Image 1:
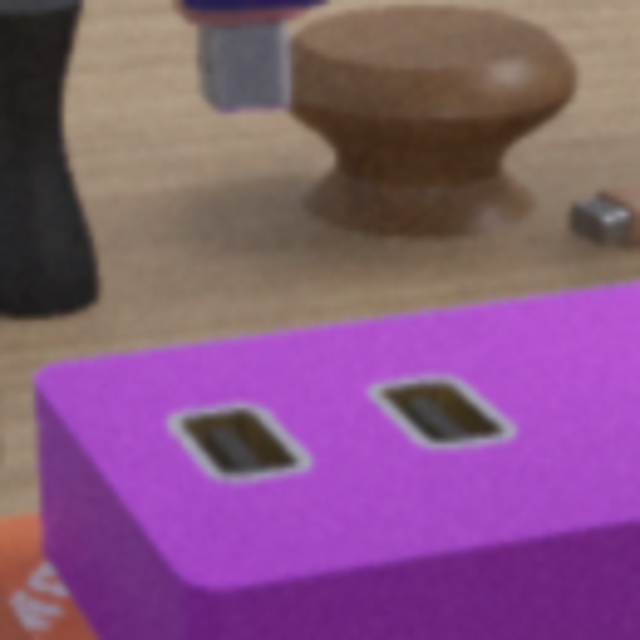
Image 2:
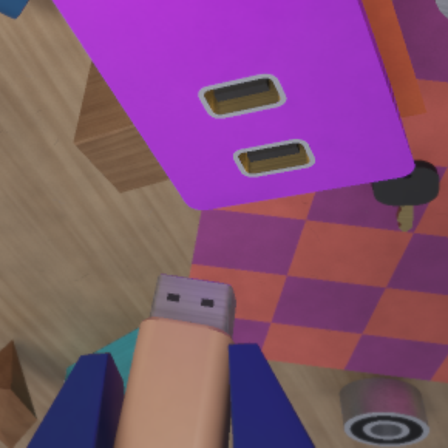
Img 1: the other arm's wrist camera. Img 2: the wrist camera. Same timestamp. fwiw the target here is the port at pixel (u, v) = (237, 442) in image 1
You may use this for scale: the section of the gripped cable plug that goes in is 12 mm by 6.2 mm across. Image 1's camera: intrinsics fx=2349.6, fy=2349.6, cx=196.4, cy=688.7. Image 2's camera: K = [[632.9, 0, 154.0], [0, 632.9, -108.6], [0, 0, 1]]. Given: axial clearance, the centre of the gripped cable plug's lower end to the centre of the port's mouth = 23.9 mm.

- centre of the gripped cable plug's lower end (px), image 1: (244, 101)
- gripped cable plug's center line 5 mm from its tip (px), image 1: (241, 37)
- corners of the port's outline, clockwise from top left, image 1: (173, 419), (250, 407), (304, 466), (224, 478)
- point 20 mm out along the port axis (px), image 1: (237, 202)
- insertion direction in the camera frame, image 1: [0.01, 0.87, 0.50]
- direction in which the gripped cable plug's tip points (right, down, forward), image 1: [0.05, 0.93, 0.37]
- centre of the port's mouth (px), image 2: (273, 158)
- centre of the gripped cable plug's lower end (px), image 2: (197, 287)
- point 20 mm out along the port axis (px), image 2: (283, 268)
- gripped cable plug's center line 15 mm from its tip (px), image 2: (178, 402)
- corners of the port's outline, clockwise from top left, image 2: (236, 153), (301, 141), (311, 163), (247, 174)
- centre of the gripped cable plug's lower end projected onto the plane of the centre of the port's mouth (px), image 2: (200, 154)
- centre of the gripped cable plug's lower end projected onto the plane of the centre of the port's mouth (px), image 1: (244, 377)

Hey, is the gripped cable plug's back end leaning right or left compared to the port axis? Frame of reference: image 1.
left

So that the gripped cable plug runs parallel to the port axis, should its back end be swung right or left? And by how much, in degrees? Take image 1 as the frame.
right, 2°

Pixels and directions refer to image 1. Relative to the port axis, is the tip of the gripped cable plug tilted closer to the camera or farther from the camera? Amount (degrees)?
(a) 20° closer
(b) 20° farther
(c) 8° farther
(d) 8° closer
d

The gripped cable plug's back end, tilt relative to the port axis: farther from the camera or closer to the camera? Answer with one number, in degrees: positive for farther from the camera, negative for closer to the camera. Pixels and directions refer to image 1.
+8

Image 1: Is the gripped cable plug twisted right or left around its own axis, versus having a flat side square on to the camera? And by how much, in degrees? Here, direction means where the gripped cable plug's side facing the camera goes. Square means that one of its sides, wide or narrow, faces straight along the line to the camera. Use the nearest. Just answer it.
right, 7°

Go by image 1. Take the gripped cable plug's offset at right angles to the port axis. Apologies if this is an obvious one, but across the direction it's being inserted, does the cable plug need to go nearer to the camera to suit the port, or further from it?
nearer

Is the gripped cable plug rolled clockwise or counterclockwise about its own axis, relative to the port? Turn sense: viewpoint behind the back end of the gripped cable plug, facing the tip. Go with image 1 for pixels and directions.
clockwise

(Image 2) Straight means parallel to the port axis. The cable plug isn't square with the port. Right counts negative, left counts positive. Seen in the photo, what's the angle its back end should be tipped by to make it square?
-8°
